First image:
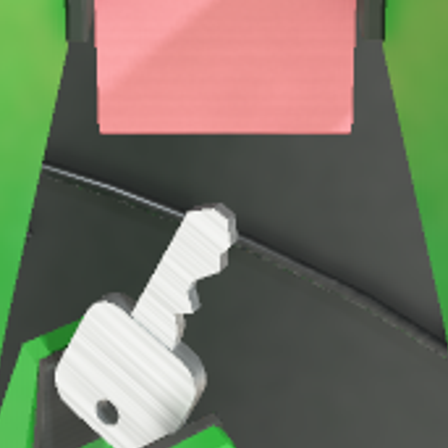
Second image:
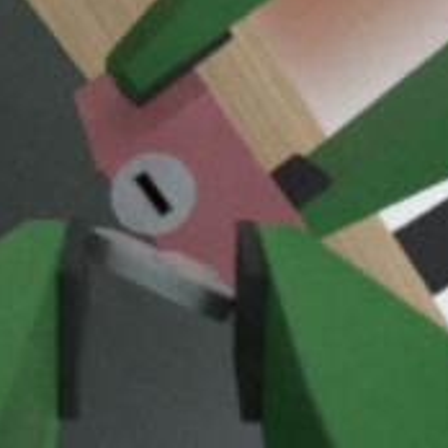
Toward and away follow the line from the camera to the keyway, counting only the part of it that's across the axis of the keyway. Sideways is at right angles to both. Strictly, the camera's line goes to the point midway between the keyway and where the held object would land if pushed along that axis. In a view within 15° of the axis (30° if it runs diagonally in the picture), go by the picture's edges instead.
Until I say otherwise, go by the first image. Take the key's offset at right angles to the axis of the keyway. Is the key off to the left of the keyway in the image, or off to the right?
It's off to the right.
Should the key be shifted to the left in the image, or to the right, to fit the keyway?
It should be shifted to the left.
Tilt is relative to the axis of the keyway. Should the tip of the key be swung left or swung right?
It should be swung left.
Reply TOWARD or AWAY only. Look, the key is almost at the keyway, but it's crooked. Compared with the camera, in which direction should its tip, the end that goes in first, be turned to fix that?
AWAY
